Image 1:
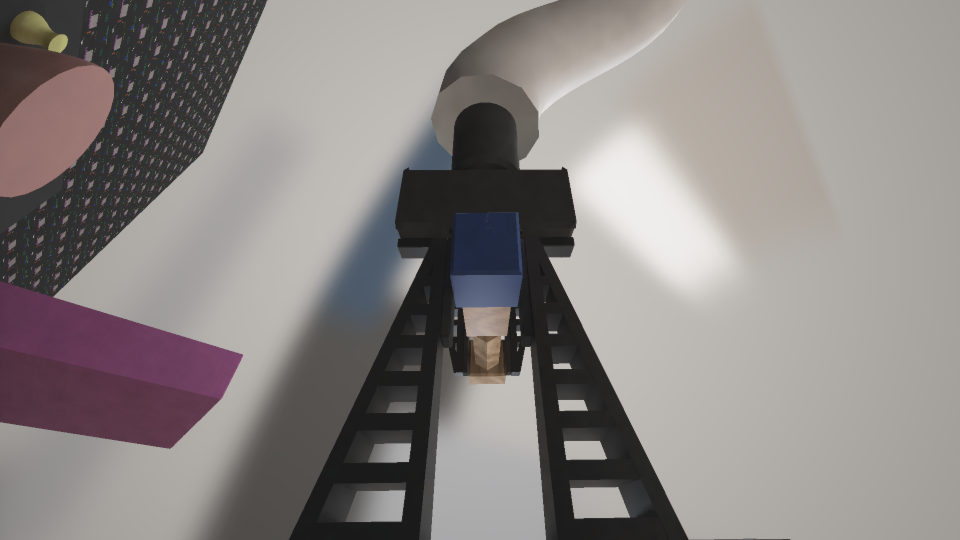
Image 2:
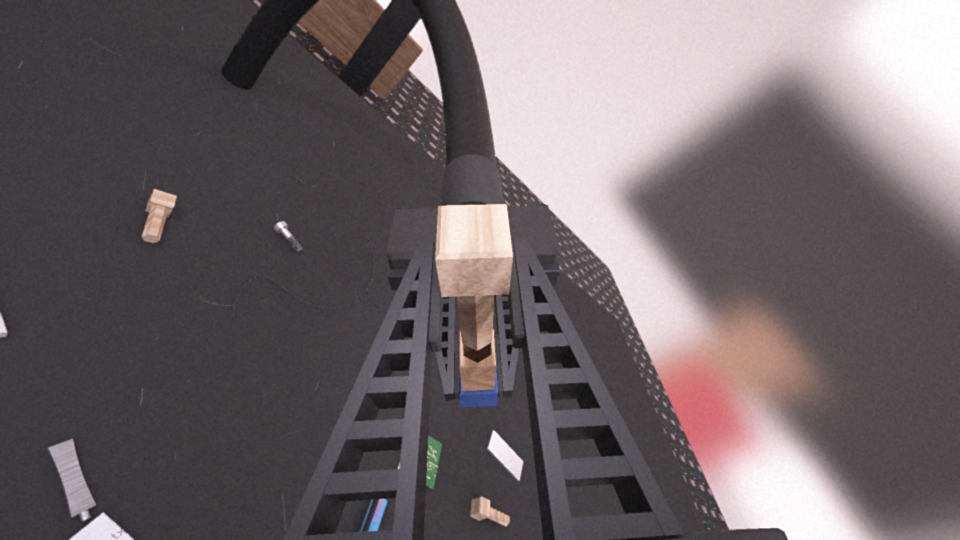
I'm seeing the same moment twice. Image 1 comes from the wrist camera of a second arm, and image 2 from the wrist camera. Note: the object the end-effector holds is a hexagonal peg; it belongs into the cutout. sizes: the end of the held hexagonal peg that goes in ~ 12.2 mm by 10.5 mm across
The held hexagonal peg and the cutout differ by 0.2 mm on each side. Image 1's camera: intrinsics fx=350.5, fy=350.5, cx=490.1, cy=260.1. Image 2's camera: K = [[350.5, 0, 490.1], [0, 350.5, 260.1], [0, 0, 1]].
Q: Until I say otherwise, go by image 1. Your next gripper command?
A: It's lined up and straight, so push it straight in.
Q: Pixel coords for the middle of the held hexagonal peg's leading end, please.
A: [486, 326]
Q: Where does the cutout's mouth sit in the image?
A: [486, 315]
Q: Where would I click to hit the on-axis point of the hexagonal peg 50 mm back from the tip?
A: [487, 364]
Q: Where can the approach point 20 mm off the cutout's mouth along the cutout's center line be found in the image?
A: [486, 335]
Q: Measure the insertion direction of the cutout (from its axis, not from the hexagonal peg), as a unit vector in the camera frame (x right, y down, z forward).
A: [0.01, -0.53, -0.85]
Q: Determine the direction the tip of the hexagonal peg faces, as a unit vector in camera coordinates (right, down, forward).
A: [0.01, -0.53, -0.85]
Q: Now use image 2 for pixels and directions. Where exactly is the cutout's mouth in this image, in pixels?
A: [477, 347]
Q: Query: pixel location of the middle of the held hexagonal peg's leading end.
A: [476, 334]
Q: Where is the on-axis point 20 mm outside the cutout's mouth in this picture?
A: [476, 321]
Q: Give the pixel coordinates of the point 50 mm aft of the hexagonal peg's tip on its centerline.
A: [473, 240]
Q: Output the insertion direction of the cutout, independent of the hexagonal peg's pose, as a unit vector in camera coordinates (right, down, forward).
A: [-0.02, 0.62, 0.78]
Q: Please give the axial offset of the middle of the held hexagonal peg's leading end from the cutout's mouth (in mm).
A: 10.4 mm
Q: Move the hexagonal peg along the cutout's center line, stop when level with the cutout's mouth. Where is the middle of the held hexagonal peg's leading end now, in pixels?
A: [477, 347]
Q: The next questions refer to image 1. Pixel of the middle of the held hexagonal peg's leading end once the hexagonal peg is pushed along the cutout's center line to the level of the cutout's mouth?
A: [486, 315]
